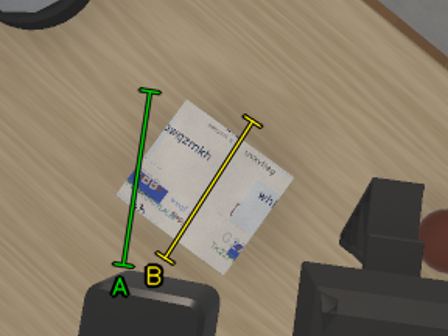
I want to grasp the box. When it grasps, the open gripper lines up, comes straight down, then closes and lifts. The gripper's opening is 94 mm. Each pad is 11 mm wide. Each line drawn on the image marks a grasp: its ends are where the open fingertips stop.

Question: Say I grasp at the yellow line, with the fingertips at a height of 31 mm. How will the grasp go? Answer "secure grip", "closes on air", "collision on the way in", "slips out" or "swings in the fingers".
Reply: secure grip
